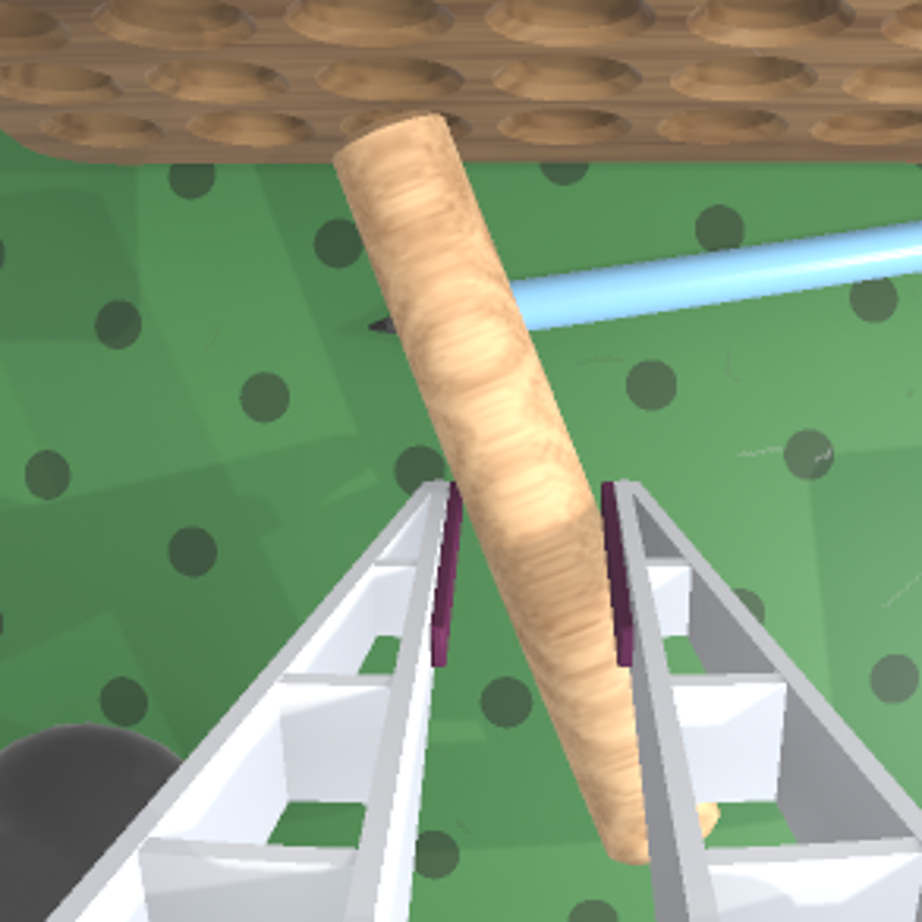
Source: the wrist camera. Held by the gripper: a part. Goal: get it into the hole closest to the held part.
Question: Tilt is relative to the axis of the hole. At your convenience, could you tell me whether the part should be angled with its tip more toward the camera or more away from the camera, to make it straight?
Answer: Away
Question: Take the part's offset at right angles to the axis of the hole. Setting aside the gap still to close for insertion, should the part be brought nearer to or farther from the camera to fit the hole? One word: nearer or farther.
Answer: nearer
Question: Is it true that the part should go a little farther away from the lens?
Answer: No
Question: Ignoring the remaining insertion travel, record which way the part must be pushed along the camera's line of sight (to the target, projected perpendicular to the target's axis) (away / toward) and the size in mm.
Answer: Toward, 3.6 mm
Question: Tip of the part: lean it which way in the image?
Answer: Right
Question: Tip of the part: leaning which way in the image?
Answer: Left
